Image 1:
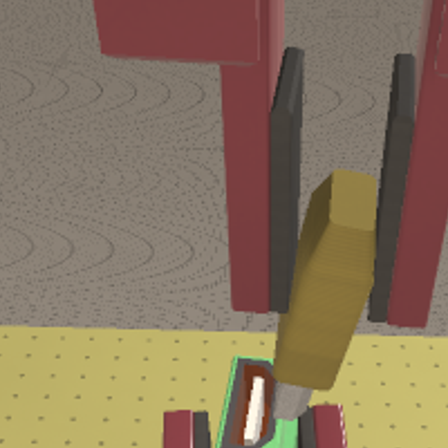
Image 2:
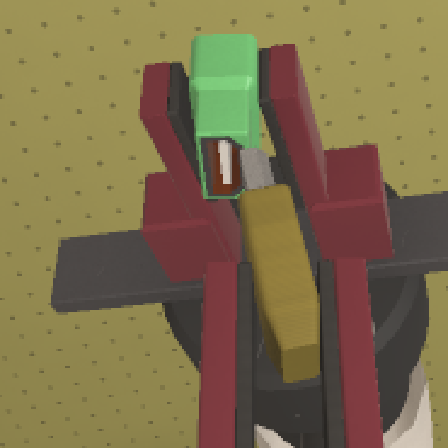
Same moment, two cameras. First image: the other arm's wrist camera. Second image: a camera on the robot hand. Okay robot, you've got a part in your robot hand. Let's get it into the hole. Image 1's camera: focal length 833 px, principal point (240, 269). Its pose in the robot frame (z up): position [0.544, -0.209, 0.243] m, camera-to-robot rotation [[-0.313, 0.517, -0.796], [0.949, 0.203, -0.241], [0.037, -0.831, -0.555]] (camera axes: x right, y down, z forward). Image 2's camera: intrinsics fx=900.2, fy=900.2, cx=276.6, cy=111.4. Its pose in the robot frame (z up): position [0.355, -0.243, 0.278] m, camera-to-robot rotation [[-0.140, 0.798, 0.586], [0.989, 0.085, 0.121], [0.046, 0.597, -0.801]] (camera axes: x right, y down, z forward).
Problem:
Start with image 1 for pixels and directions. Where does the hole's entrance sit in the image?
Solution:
(253, 404)
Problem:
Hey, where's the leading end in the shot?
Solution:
(292, 382)
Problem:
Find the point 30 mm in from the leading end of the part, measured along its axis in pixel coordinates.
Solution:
(341, 234)
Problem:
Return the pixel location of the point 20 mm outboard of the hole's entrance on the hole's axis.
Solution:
(251, 312)
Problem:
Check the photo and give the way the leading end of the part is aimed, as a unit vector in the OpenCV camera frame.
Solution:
[-0.15, 0.69, 0.71]
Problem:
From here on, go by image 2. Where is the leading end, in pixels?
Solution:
(255, 173)
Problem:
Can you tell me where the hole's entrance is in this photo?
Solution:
(224, 167)
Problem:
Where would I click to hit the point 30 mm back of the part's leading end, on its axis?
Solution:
(292, 328)
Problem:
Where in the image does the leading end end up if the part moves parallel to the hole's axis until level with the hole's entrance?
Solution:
(255, 158)
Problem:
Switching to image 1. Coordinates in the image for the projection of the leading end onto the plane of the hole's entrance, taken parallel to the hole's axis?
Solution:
(292, 395)
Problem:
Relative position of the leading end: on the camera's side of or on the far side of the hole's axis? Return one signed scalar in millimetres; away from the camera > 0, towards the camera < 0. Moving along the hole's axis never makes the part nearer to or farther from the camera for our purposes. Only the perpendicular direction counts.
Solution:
1.7
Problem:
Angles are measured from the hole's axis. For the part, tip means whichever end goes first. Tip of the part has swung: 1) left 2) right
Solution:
1
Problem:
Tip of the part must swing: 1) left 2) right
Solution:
2
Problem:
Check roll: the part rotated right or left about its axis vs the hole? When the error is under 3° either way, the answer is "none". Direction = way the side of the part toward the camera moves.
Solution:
none
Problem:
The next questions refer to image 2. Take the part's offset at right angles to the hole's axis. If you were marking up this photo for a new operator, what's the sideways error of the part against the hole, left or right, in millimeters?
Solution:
Right, 5.3 mm
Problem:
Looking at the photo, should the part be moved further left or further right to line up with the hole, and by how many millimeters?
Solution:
Further left, 5.3 mm
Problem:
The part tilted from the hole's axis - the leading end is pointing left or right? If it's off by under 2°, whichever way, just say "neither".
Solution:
Left
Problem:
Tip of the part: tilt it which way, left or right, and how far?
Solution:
10° to the right
